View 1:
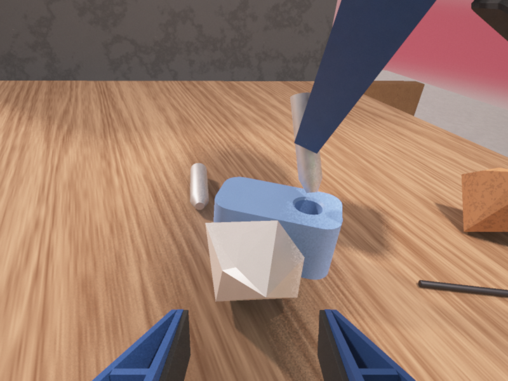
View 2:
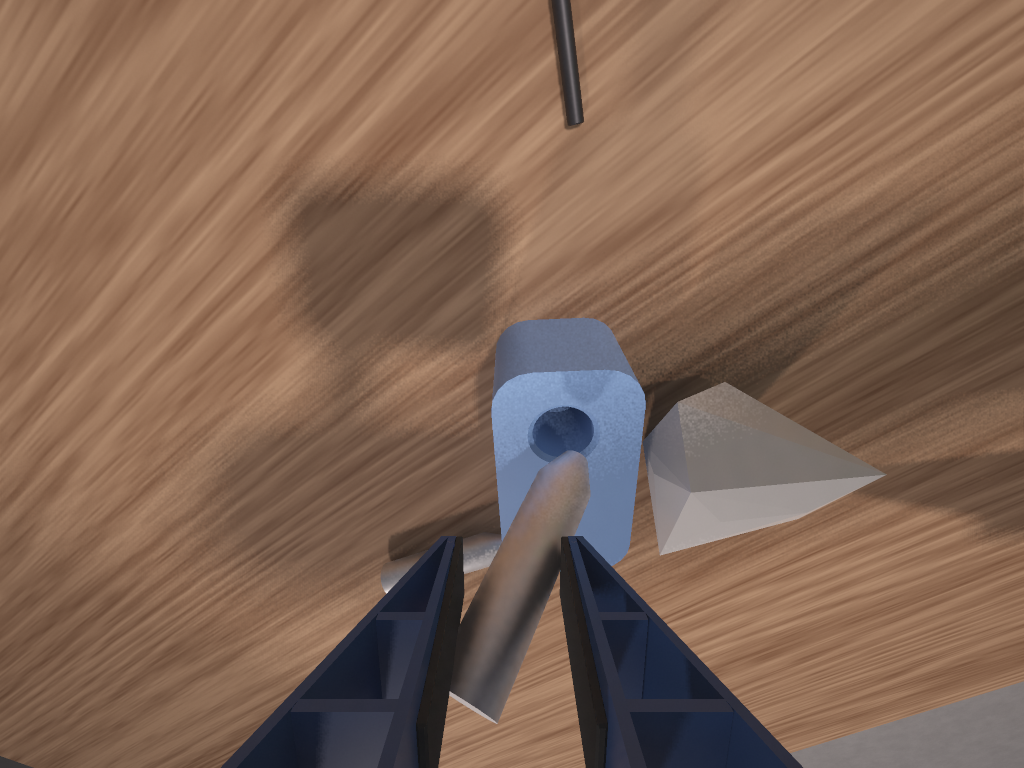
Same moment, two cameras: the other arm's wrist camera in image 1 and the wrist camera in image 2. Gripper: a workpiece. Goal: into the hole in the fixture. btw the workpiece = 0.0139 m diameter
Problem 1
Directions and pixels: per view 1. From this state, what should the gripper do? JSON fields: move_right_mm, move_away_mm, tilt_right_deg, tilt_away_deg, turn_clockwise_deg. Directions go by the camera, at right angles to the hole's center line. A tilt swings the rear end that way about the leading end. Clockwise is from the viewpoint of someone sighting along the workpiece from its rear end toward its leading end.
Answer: {"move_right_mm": -0.1, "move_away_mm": 2.0, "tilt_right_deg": 18, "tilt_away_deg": -28, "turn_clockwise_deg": 0}
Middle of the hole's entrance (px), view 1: (309, 205)
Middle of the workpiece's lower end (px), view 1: (311, 192)
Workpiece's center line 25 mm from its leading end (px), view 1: (307, 149)
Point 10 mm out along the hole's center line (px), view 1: (312, 191)
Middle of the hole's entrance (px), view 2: (563, 435)
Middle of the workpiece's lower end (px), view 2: (575, 458)
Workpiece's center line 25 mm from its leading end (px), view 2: (535, 545)
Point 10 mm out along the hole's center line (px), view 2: (567, 458)
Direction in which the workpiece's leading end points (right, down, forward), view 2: [0.44, -0.68, 0.59]
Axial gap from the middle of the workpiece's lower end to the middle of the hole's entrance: 10.2 mm
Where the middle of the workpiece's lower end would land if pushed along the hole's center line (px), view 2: (571, 435)
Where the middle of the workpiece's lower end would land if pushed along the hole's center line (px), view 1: (308, 207)
